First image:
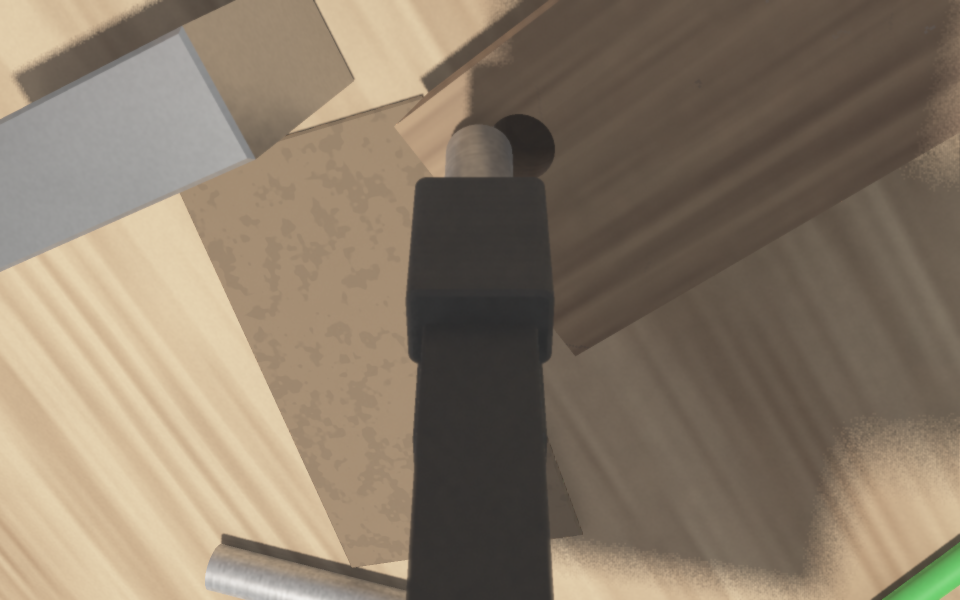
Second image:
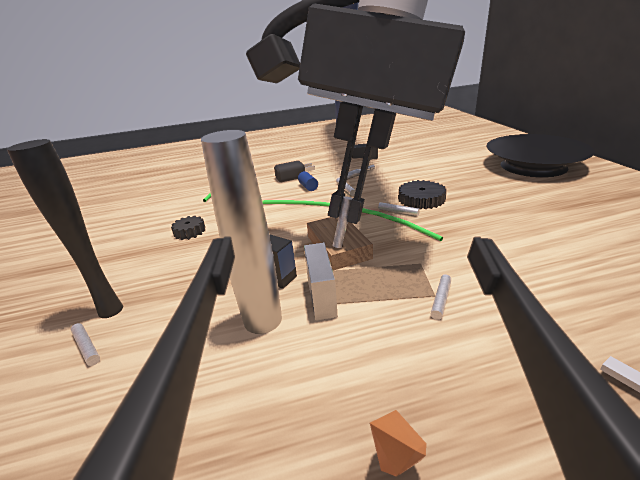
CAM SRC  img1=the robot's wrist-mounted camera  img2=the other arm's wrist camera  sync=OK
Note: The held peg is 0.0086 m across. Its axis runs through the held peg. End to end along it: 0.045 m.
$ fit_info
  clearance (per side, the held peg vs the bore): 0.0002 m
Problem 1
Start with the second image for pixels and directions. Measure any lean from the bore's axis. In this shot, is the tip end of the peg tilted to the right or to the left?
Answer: It's tilted to the left.
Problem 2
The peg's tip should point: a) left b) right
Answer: b
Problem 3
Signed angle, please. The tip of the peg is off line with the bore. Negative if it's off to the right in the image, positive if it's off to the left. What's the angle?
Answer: 15°
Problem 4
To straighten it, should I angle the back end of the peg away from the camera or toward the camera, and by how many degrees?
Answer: Toward the camera, 9 degrees
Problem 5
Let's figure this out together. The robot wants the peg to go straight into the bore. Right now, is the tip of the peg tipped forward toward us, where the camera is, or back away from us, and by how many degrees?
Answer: Forward toward us, 9 degrees.
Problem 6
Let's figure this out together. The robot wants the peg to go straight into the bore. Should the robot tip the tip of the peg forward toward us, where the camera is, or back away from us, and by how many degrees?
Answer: Back away from us, 9 degrees.
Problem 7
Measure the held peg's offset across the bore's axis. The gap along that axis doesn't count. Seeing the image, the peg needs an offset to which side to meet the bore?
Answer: The right
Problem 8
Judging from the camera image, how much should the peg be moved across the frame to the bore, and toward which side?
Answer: 1.1 mm toward the right
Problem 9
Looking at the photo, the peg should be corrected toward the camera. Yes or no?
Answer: No
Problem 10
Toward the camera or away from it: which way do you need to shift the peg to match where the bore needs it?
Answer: Away
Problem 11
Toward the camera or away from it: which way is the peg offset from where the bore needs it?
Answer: Toward
